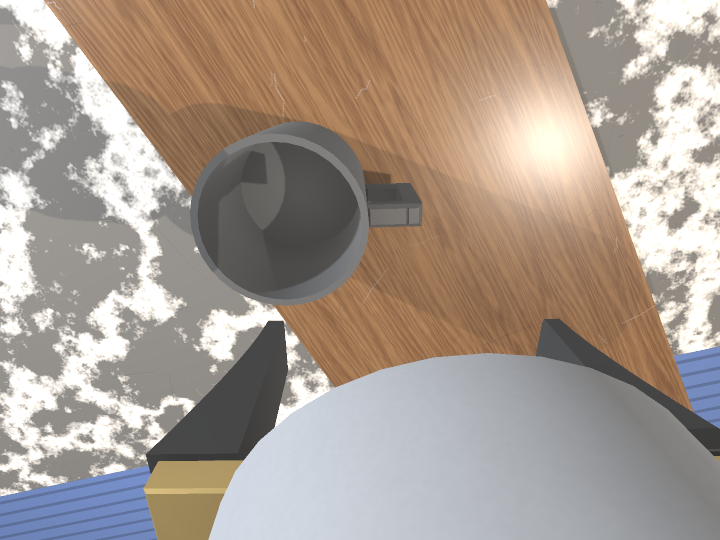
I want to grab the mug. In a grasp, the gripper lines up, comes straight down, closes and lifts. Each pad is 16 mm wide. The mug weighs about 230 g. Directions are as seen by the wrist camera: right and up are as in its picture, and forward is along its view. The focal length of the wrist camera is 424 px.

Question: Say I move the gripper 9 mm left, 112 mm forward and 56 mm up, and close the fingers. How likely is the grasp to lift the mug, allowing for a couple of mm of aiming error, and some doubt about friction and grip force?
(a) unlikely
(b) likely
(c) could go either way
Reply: b

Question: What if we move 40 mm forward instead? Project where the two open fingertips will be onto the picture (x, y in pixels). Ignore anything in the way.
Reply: (305, 325) and (491, 324)

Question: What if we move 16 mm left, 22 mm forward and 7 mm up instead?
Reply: (247, 310) and (459, 309)
